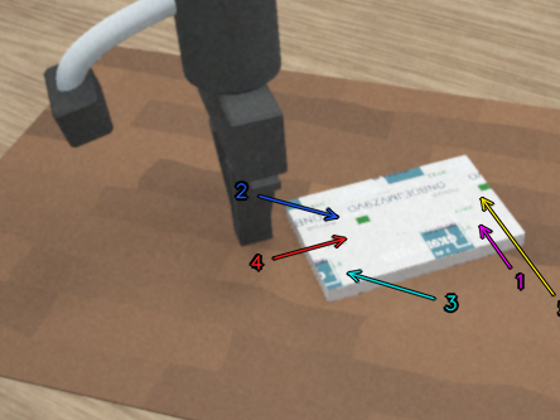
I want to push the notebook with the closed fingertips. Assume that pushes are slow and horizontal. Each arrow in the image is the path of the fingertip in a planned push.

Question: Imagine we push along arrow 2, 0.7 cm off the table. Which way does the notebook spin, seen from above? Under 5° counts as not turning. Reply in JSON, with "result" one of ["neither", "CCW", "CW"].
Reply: {"result": "CCW"}
